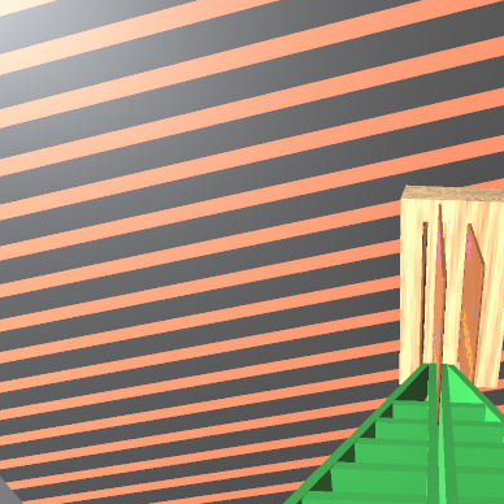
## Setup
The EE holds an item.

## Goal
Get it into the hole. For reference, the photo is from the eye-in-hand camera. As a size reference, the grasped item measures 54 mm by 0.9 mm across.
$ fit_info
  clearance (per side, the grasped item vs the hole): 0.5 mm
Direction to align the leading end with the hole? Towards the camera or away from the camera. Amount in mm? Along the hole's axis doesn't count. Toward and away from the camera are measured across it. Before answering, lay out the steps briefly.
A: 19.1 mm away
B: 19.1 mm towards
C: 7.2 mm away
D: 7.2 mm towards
Leading end at x=436, y=280, hole at x=444, y=297
Gap along the axis ≈ 1.5 mm
Pushed straight in, it lands at x=436, y=279
Its miss has a component of 18.5 px towards the camera
Scale that way ≈ 2.56 px/mm
Offset = 18.5 / 2.56 = 7.2 mm
Final answer: C
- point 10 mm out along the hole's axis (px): x=444, y=306
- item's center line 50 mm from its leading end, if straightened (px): x=437, y=333
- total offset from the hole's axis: 7.7 mm
